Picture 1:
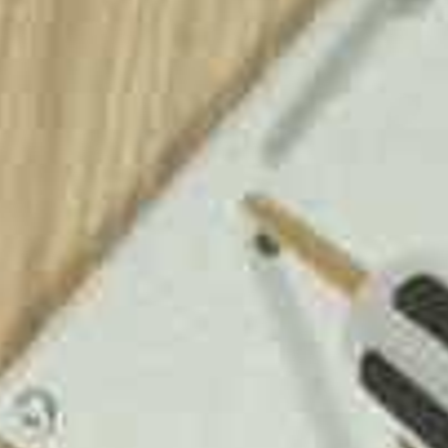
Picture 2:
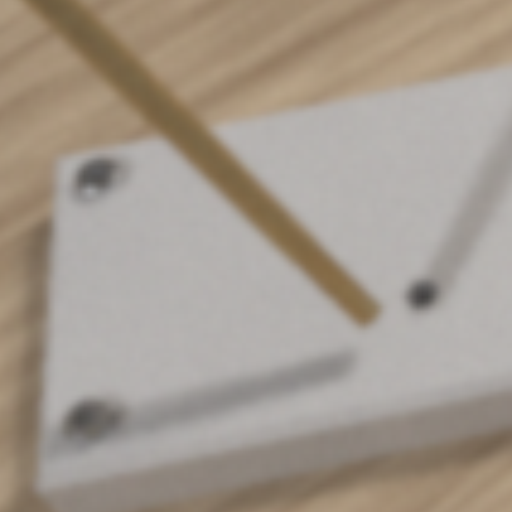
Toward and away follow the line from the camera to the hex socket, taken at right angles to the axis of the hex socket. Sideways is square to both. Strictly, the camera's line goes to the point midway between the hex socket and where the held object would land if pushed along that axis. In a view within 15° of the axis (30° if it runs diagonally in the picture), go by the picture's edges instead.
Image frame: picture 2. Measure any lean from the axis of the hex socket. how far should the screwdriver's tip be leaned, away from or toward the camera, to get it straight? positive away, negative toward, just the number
+23°
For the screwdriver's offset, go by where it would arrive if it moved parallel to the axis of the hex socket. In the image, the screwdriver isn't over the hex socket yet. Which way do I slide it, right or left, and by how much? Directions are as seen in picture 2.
Right, 5.4 mm
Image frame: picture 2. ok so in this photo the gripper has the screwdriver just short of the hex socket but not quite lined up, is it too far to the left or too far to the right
too far to the left
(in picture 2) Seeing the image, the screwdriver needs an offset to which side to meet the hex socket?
The right
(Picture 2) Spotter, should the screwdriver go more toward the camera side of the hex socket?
No
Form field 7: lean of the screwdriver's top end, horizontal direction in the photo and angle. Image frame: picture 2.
Left, 14°
